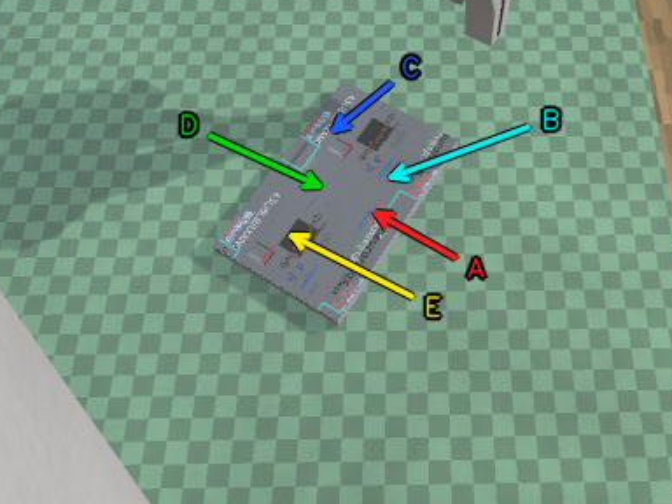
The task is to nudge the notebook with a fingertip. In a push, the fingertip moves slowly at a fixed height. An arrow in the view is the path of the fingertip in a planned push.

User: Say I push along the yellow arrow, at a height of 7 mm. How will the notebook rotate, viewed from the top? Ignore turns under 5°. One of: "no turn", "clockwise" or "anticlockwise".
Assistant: clockwise
